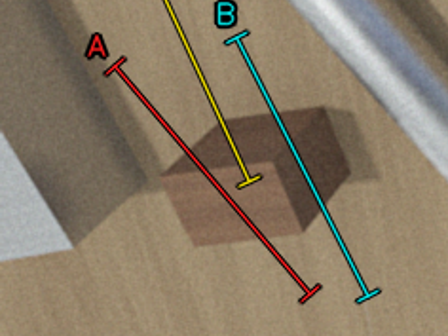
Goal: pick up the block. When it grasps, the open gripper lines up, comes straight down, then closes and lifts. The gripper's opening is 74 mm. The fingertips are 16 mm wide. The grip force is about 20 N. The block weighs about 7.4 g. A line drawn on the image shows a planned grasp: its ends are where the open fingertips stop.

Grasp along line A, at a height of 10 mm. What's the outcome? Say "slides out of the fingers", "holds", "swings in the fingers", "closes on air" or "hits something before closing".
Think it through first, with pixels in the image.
Open fingertips: (115, 66) and (310, 293)
Way in: clear.
The fingers overlap it by 13 mm from their tips.
Width at the pads: 21 mm
Once gripped, the pads press on it about 5° from head-on.
Weight: about 7.4 g
Center of mass: (260, 174), 11 mm horizontally from the middle of where it's gripped
The pads can hold that.
Answer: holds
